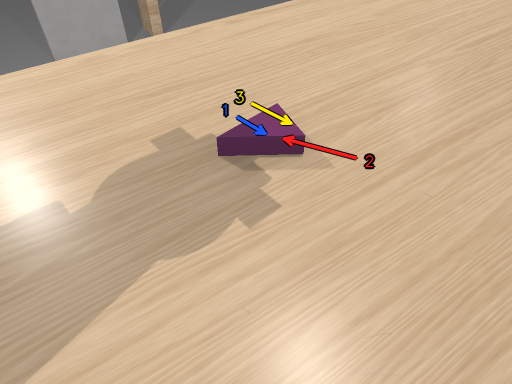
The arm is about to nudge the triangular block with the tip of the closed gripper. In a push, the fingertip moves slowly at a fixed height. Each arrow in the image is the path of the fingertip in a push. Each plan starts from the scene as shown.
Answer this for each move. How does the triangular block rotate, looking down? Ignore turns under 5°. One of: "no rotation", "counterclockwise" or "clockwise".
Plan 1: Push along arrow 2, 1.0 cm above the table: no rotation
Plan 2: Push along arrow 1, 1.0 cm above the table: no rotation
